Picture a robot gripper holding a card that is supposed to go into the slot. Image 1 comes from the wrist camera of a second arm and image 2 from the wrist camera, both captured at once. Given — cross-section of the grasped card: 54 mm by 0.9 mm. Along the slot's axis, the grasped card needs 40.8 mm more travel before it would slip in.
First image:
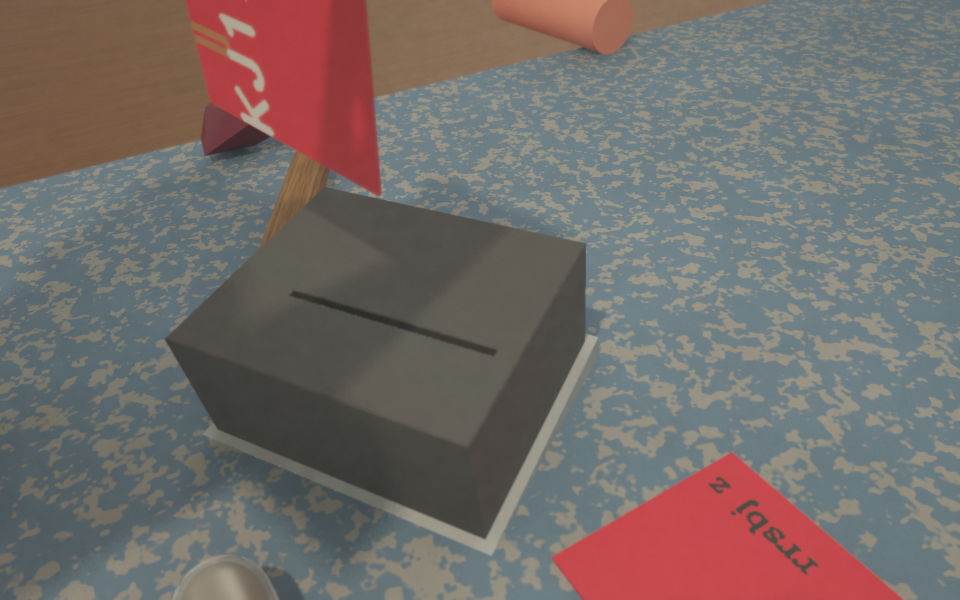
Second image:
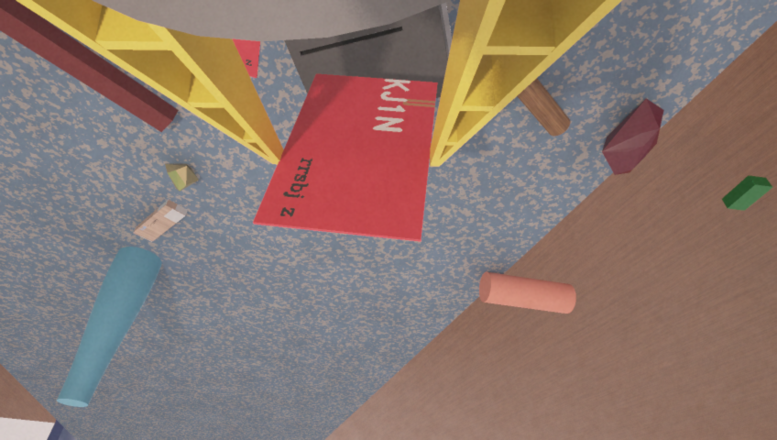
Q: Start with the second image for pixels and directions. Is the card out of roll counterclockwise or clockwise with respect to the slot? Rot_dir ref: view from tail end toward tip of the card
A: Clockwise

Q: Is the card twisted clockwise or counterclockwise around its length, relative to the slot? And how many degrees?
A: 15 degrees clockwise

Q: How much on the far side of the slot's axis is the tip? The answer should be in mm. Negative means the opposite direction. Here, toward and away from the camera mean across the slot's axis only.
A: -5

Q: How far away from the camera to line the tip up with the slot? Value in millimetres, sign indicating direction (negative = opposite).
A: +5

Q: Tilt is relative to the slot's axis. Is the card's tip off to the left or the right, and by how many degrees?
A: The right, 2°

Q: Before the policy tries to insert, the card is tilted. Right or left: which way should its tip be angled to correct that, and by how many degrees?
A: Left, 2 degrees

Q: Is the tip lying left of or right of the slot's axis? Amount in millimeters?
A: 16 mm right

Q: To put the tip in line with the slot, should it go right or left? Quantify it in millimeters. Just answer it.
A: 16 mm left

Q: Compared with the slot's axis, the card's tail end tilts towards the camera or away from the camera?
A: Away

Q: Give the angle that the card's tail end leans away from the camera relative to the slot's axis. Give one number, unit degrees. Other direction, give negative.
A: +7

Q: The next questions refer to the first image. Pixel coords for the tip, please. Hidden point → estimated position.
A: x=288, y=145

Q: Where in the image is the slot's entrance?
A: x=386, y=320

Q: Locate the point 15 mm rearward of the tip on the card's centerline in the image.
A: x=276, y=73

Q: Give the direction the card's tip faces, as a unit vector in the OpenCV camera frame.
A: [-0.02, 0.75, 0.67]

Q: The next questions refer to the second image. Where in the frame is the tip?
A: x=376, y=78

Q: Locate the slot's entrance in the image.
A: x=349, y=41

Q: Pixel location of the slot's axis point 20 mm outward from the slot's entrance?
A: x=344, y=58

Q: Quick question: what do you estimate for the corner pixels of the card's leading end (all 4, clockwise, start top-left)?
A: x=319, y=73, x=434, y=82, x=434, y=83, x=319, y=75

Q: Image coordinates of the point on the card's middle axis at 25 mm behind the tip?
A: x=366, y=113

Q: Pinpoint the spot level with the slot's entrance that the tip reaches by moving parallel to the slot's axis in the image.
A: x=382, y=40

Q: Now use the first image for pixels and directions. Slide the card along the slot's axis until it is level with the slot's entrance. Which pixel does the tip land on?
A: x=336, y=293
